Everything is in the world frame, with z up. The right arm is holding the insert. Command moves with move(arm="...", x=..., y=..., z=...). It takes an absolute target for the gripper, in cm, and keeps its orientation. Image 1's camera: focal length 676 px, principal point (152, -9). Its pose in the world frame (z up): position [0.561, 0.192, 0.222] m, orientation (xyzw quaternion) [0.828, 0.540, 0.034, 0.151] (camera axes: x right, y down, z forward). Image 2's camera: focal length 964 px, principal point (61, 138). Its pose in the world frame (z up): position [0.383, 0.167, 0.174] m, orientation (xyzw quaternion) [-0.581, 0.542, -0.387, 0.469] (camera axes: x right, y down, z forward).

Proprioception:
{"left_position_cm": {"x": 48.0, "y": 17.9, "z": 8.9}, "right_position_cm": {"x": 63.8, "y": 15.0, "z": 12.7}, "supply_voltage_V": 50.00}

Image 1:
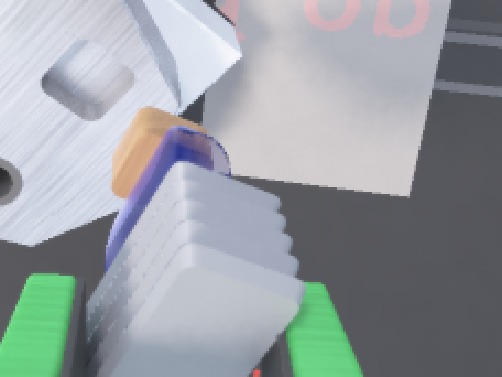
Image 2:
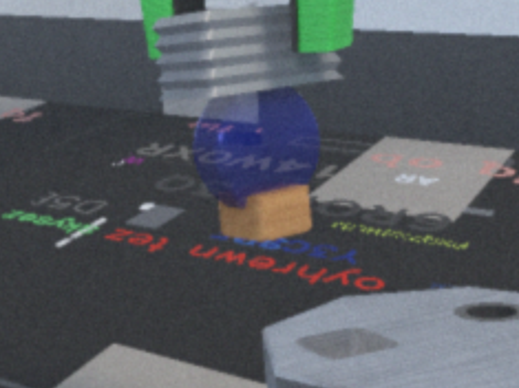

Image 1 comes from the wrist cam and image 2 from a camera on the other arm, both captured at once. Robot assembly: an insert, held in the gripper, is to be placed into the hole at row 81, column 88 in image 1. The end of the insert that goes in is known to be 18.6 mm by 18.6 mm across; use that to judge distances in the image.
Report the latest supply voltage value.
50.00 V
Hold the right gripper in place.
move(arm="right", x=63.8, y=15.0, z=12.7)
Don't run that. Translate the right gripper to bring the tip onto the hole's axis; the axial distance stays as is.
move(arm="right", x=63.1, y=13.3, z=13.0)
